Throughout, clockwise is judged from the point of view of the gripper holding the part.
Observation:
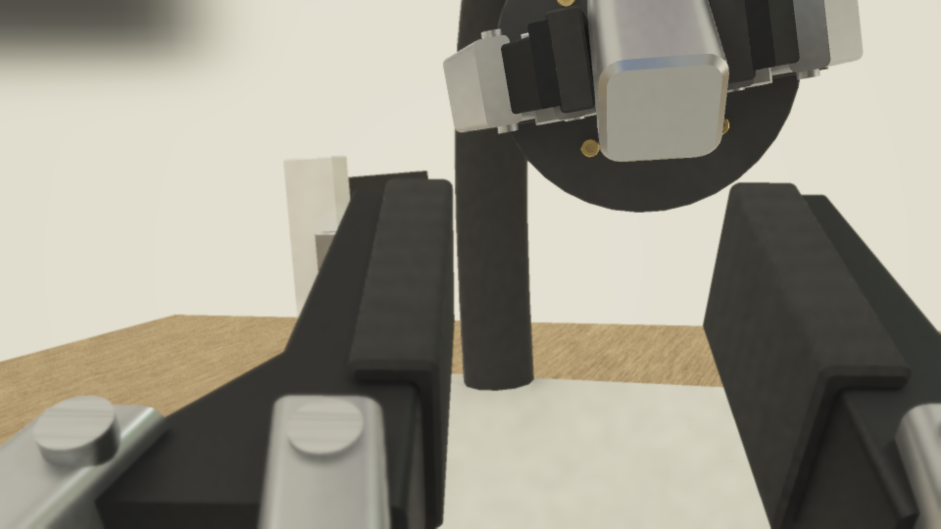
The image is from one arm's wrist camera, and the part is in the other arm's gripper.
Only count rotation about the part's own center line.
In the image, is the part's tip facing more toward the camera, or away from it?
toward

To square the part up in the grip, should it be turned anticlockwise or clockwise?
clockwise
